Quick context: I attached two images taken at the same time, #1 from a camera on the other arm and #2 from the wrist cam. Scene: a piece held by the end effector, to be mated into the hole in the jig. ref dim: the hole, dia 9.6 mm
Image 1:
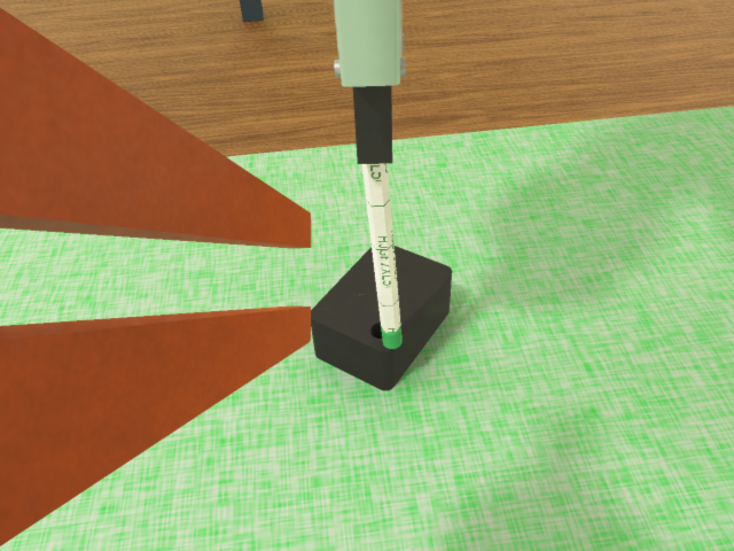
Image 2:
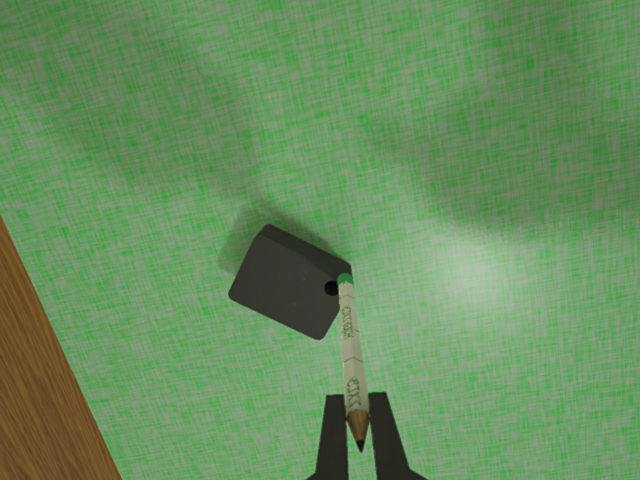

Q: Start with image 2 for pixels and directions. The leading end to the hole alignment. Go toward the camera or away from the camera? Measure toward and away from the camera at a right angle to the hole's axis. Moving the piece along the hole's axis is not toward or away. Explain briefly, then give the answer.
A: Image 2: leading end at (344, 279), hole at (332, 288)
Image 1: leading end at (392, 342), hole at (380, 330)
Let g be the gap along the axis, d the offset away from image 2's camera, and s the offset to the right in image 2
s ≈ 7.2 mm
In image 2 it looks -5.2 mm out along the axis: 0.39 g + 0.92 d - 0.04 s = -5.2
In image 1 it looks -5.5 mm out along the axis: 0.66 g + 0.06 d - 0.74 s = -5.5
Solving: g = 0.2 mm, d = -5.4 mm
So: away
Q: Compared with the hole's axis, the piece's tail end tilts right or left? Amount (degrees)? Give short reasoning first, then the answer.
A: Leading end at (344, 279)
50 mm back along its center line: (349, 326)
If it were straight, that would be at (347, 321)
The difference has a component of 1.8 px right
At about 2.3 px/mm, that's 1.8 / 2.3 = 0.8 mm
Its tail end leans asin(0.8 / 50) = 1° that way, so its leading end points left
So: right, 1°
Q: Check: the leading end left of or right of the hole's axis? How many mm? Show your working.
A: Leading end at (344, 279), hole at (332, 288)
Gap along the axis ≈ 0.3 mm
Pushed straight in, it lands at (344, 279)
Its miss has a component of 12.7 px right
Scale that way ≈ 1.76 px/mm
Offset = 12.7 / 1.76 = 7.2 mm
So: right, 7.2 mm
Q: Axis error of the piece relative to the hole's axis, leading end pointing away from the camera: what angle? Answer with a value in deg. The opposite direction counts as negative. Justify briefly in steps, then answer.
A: Leading end at (344, 279)
50 mm back along its center line: (349, 326)
If it were straight, that would be at (347, 321)
The difference has a component of 5.6 px away from the camera
At about 2.07 px/mm, that's 5.6 / 2.07 = 2.7 mm
Its tail end leans asin(2.7 / 50) = 3° that way, so its leading end points toward the camera
So: -3
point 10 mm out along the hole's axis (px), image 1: (380, 315)
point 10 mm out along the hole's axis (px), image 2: (332, 295)
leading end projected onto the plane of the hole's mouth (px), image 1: (392, 343)
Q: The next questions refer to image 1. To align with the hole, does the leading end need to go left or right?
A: left
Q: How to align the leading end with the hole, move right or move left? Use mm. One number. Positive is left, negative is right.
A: 5.0
